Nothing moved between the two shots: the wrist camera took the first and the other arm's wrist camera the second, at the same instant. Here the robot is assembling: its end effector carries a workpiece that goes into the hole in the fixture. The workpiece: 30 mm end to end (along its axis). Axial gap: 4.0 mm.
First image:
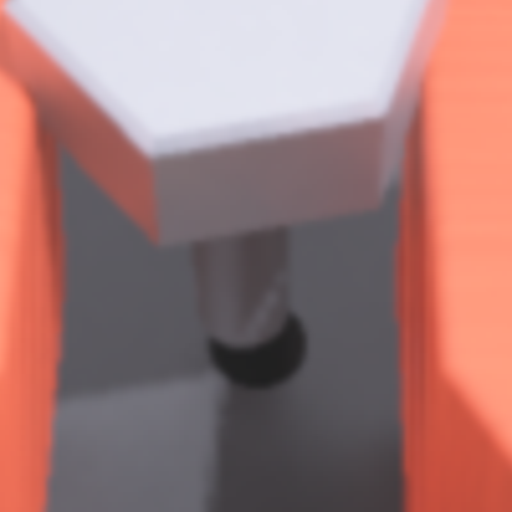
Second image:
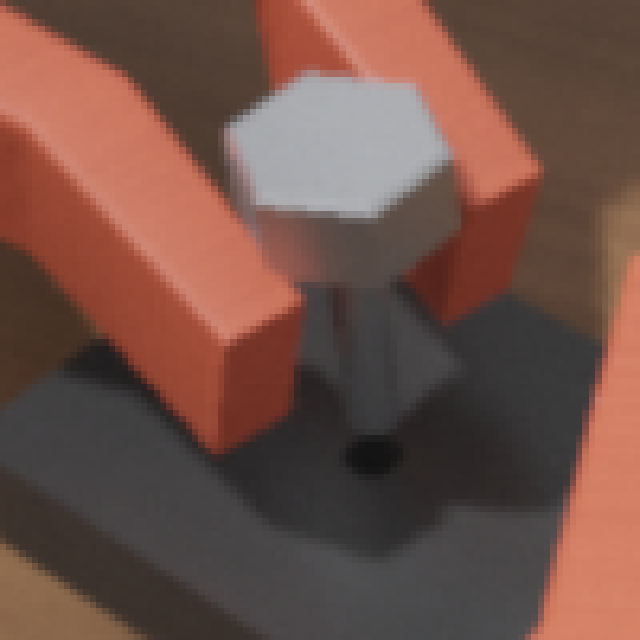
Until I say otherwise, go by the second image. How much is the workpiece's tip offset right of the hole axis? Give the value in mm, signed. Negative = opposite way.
1

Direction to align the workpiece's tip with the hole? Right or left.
Left

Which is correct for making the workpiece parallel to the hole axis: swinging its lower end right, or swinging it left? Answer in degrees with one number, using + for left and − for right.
-1.1
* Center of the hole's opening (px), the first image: x=257, y=343
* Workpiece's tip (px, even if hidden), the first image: x=243, y=308
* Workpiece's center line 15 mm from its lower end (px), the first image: x=237, y=153
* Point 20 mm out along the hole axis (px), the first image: x=260, y=144
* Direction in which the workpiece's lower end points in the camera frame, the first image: [0.03, 0.45, 0.89]
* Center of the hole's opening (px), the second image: x=372, y=455
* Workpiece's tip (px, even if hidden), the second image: x=374, y=418
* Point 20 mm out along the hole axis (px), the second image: x=344, y=281
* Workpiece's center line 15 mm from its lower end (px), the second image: x=357, y=285
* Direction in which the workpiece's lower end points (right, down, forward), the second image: [-0.03, 0.65, 0.76]
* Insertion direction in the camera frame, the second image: [-0.01, 0.65, 0.76]
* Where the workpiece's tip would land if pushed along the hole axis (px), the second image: x=379, y=451
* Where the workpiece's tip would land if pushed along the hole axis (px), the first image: x=243, y=343
